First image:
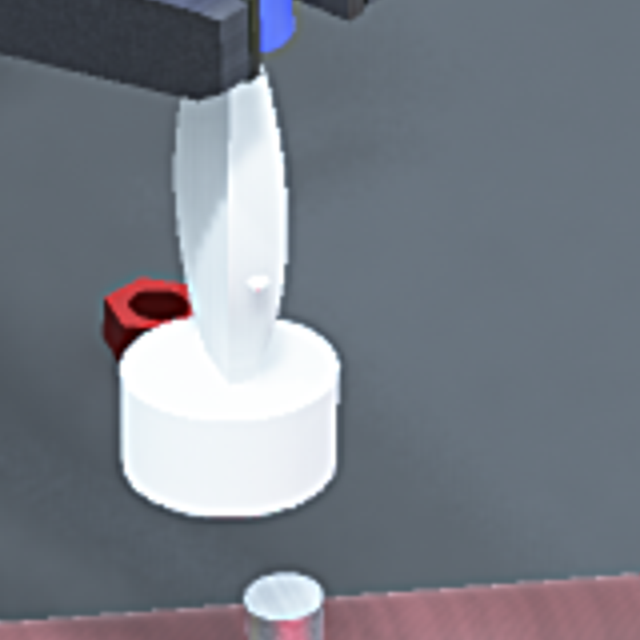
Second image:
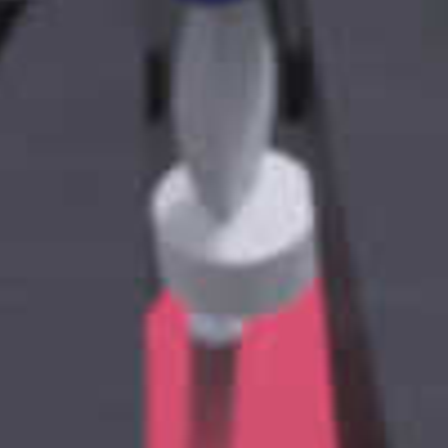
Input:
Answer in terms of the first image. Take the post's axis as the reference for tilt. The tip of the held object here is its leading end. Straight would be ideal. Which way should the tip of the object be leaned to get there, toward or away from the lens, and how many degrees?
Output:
Away from the lens, 4°

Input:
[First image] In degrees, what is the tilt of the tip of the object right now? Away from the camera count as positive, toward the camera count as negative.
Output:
-4°

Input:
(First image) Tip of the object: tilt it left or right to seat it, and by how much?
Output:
Right by 4°

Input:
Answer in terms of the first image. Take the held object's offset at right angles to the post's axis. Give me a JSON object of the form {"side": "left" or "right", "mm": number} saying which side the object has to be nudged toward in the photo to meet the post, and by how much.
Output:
{"side": "right", "mm": 3.3}

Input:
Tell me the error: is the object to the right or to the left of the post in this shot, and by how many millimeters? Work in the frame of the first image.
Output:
To the left, 3.3 millimeters

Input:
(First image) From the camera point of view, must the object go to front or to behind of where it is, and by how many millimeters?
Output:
To front, 0.8 mm
